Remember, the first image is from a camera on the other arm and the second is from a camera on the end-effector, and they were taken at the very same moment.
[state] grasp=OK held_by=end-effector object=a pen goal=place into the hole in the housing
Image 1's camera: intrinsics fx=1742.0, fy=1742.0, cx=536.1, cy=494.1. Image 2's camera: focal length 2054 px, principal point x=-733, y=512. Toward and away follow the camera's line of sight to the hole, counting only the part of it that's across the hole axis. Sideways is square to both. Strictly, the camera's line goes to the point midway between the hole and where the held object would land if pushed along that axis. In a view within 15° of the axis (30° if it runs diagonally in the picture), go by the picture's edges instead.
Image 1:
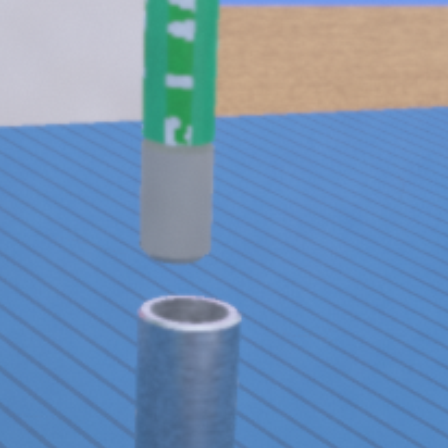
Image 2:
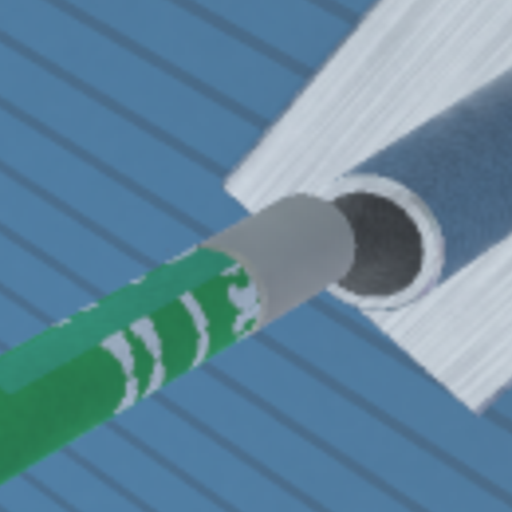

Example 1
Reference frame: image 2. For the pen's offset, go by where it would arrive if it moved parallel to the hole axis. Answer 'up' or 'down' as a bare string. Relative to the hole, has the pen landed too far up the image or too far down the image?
up

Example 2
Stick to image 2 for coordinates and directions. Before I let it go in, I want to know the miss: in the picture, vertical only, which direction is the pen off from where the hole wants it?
Up

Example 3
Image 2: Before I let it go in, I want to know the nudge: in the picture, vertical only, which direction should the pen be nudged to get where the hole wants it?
Down

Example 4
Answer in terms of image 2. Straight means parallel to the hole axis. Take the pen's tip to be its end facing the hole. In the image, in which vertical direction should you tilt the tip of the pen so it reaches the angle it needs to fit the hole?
Up

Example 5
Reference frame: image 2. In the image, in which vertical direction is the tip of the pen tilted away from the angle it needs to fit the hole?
Down

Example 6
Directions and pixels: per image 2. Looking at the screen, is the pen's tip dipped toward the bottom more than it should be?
Yes

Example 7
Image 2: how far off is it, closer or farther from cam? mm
closer, 2.3 mm
